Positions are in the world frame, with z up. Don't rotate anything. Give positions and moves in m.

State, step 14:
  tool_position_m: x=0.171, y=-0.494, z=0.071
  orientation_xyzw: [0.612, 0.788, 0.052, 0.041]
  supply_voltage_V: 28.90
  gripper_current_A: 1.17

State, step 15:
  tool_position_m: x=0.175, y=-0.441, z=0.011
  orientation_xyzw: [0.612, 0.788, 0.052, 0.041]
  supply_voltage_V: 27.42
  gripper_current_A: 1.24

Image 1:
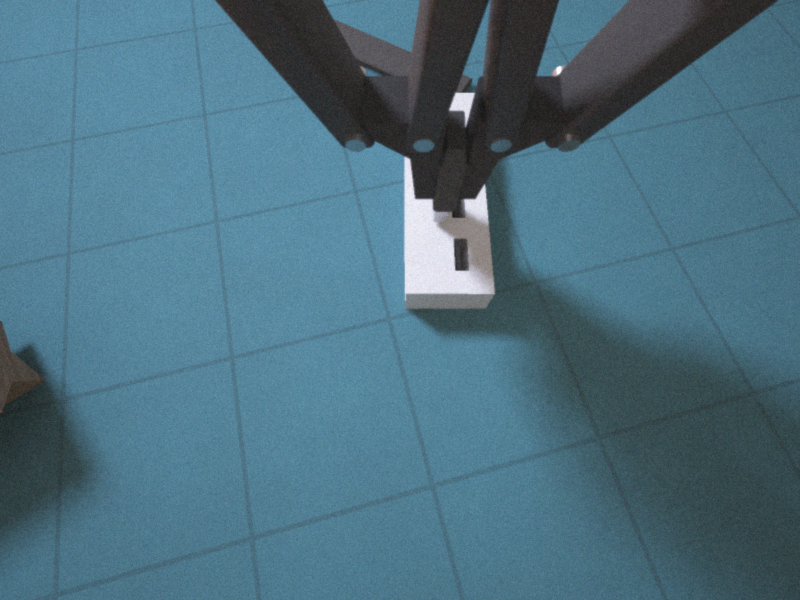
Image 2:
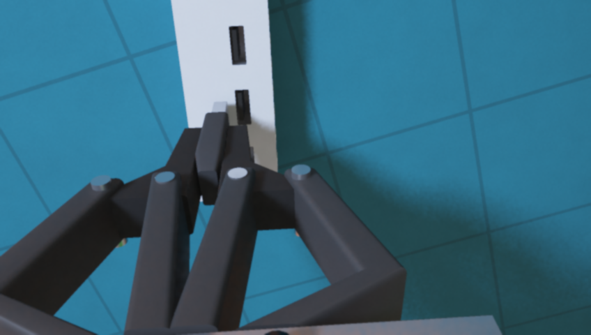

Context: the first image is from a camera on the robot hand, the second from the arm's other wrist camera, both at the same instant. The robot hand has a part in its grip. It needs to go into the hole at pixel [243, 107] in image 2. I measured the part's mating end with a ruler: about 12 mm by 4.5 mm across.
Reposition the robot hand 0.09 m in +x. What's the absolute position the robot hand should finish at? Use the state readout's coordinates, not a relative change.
x=0.265, y=-0.441, z=0.011
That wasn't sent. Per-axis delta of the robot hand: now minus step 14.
x=0.004, y=0.053, z=-0.060
